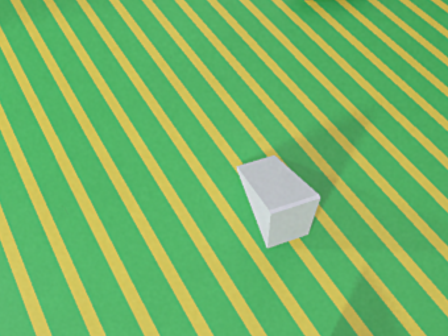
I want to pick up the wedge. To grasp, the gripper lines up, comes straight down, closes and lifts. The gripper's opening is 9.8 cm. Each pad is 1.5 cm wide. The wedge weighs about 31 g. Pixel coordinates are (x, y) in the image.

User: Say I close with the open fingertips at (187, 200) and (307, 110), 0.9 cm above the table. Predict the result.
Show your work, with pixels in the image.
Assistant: Way in: clear.
The fingers overlap it by 0.2 cm from their tips.
They only catch its edge, so the first finger pushes it aside.
Answer: A finger catches its edge, and pushes it aside.
